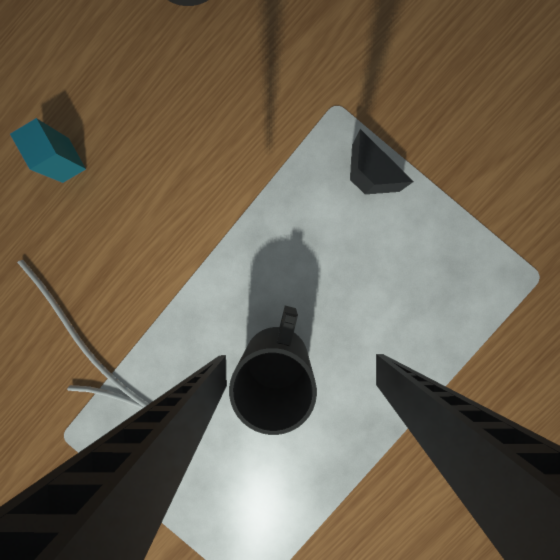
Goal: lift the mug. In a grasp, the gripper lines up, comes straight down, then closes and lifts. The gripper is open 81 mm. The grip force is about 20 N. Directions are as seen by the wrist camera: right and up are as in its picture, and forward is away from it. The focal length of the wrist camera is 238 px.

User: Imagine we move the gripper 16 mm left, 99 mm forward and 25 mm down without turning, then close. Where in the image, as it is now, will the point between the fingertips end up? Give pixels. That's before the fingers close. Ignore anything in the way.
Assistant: [275, 357]

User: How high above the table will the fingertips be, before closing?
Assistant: 40 mm

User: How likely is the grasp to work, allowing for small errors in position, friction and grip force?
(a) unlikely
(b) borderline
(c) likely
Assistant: c
